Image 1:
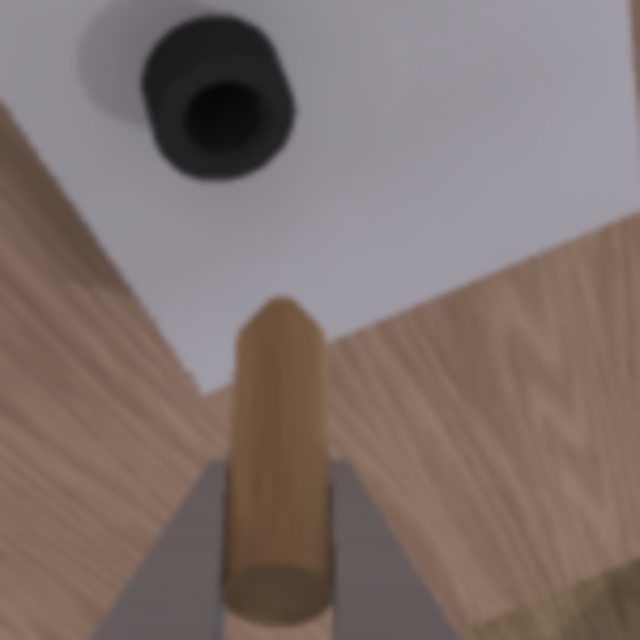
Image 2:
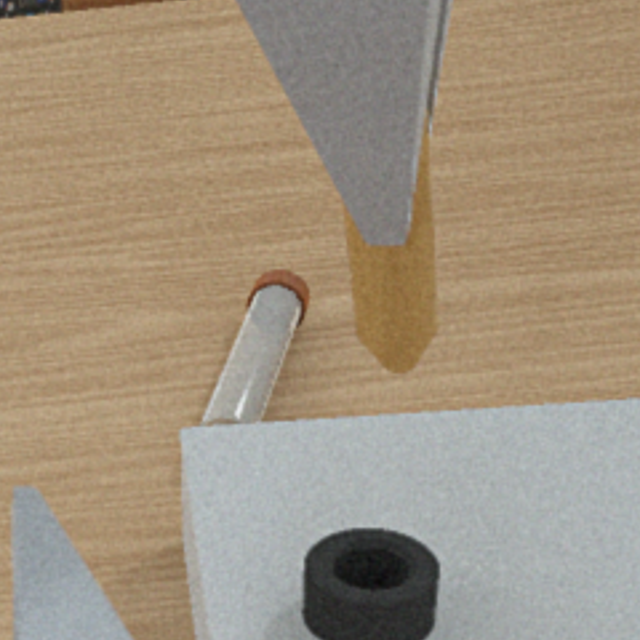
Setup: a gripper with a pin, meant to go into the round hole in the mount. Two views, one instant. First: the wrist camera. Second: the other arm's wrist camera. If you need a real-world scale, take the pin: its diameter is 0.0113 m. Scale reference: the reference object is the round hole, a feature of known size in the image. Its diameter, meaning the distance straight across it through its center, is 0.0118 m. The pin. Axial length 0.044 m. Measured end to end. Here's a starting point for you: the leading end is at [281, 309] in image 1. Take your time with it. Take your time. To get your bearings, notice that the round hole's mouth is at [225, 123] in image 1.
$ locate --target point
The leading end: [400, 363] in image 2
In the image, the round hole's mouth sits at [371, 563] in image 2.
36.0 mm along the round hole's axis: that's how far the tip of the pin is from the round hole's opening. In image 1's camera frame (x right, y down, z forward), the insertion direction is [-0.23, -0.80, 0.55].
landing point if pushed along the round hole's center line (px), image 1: [225, 136]
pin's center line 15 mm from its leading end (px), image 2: [393, 280]
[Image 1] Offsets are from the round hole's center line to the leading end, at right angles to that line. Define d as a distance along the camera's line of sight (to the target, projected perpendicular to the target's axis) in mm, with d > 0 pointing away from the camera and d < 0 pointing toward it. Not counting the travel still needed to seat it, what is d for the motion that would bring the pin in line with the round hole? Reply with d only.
-2.1
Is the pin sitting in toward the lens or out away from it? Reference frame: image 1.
out
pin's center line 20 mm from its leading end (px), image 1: [280, 423]
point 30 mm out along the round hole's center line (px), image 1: [271, 264]
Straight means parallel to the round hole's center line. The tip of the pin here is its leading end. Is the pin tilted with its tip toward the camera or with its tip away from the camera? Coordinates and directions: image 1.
It's tilted 8° with its tip away from the camera.
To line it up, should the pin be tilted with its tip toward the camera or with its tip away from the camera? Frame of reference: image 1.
Tilt it 8° with its tip toward the camera.
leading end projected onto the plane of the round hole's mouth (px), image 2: [385, 565]
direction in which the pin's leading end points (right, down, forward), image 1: [0.00, -0.77, 0.64]
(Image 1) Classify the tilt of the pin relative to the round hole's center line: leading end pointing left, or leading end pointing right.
right
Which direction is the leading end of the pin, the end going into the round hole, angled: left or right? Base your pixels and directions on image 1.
right
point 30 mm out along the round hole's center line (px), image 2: [382, 397]
